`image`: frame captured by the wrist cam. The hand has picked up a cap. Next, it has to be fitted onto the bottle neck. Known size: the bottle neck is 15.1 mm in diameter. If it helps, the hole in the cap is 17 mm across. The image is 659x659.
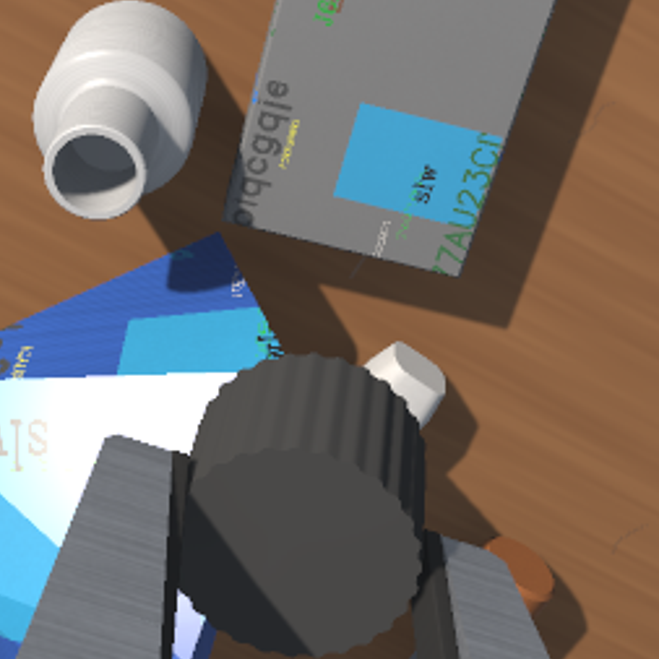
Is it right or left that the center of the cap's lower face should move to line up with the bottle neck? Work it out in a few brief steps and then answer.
Leading end at (310, 454), bottle neck at (94, 174)
Gap along the axis ≈ 77.1 mm
Pushed straight on, it lands at (323, 142)
Its miss has a component of 216.5 px right
Scale that way ≈ 6.99 px/mm
Offset = 216.5 / 6.99 = 31.0 mm
=> Left
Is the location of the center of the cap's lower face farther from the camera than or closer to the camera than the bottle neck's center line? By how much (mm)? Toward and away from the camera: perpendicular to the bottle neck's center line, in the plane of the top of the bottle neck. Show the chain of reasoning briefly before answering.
Leading end at (310, 454), bottle neck at (94, 174)
Gap along the axis ≈ 77.1 mm
Pushed straight on, it lands at (323, 142)
Its miss has a component of 79.7 px closer to the camera
Scale that way ≈ 6.4 px/mm
Offset = 79.7 / 6.4 = 12.5 mm
=> 12.5 mm closer
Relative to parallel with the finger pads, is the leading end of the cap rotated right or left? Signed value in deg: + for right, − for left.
7
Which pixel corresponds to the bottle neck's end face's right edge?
(145, 185)
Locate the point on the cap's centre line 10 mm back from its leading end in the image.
(300, 514)
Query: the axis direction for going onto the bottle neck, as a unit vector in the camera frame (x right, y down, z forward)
[0.06, -0.46, 0.88]
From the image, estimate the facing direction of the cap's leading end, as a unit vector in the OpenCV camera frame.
[0.13, -0.43, 0.89]
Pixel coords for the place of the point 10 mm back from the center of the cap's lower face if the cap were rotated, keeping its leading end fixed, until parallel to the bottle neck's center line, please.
(307, 518)
